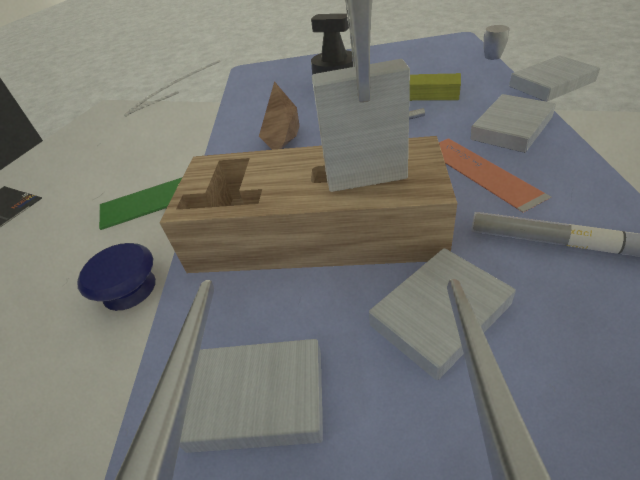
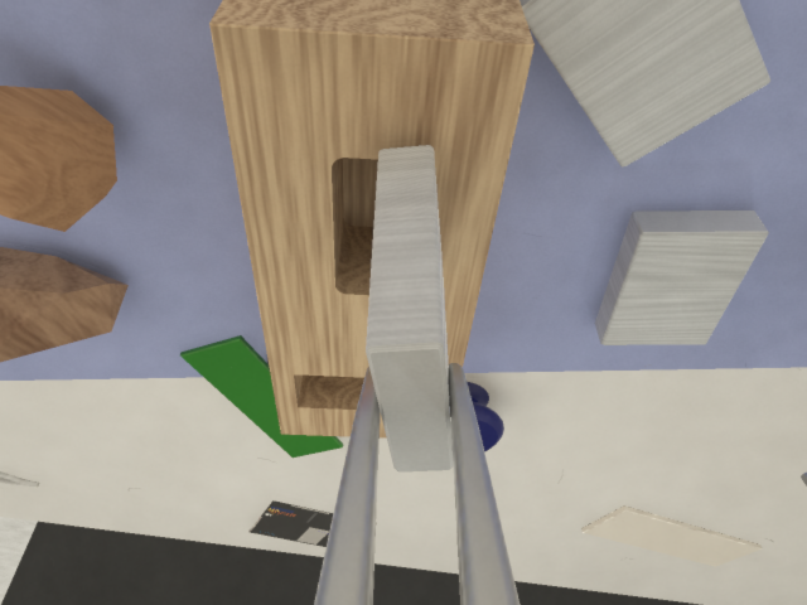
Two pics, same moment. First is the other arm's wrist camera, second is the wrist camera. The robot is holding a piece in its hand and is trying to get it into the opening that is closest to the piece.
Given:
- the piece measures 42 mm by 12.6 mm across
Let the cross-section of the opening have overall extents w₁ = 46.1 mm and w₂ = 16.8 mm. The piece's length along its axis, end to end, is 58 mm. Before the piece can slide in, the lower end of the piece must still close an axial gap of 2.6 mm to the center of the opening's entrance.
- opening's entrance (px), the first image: [351, 171]
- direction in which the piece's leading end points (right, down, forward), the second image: [0.01, -0.73, 0.68]

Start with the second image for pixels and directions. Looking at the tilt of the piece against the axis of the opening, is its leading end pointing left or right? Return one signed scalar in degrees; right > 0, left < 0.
0
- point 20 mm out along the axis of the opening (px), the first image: [348, 140]
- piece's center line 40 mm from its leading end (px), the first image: [362, 109]
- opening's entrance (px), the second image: [365, 234]
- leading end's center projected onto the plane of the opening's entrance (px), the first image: [367, 183]

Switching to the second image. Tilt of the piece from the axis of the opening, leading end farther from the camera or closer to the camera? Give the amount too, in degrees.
0 degrees
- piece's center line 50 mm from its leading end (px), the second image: [415, 382]

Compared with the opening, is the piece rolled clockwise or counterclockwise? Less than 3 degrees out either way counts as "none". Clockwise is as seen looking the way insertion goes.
counterclockwise
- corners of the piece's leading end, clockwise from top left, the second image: [381, 150], [430, 146], [440, 274], [400, 276]
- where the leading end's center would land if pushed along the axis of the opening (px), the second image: [413, 211]

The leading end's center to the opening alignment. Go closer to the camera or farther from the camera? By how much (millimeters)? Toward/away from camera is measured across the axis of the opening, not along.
farther, 8.1 mm
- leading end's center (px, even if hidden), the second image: [413, 218]

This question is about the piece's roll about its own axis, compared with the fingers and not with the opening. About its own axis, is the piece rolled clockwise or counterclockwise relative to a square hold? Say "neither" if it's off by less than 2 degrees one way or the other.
counterclockwise
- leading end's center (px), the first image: [366, 179]

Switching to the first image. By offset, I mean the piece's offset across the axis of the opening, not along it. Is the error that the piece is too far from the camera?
No

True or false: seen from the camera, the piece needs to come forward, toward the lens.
False
